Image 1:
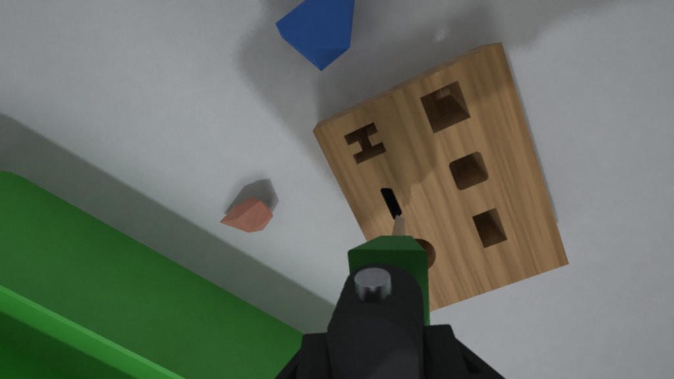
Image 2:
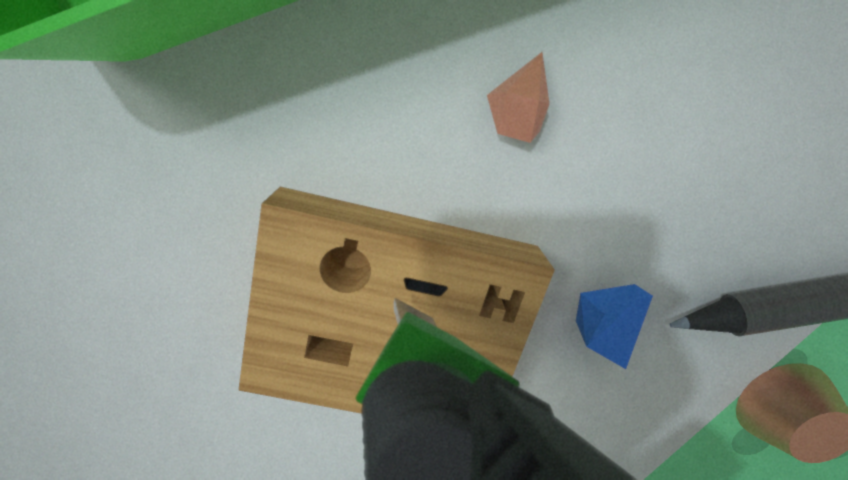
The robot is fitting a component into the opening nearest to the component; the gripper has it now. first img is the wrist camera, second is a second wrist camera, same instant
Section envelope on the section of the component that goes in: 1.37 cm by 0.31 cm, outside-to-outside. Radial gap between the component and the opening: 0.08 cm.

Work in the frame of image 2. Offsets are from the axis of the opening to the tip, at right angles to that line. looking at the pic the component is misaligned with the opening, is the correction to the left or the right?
to the right

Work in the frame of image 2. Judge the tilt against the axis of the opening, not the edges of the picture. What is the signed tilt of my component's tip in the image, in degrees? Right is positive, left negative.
-8.0°

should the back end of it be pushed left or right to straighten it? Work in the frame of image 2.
left

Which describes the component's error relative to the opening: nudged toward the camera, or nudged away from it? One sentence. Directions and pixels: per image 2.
It's nudged toward the camera.

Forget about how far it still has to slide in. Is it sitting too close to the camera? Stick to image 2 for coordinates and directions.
Yes

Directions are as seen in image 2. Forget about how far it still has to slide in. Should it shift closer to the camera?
No

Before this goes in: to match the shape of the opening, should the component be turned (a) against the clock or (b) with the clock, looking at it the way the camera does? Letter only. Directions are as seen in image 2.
a

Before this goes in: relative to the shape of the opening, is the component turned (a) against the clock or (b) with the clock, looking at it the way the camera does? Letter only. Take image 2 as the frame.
b

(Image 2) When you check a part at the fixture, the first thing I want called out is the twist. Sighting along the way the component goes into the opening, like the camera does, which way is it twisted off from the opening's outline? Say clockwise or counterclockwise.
clockwise

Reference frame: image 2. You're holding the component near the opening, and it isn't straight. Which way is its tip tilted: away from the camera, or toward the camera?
away
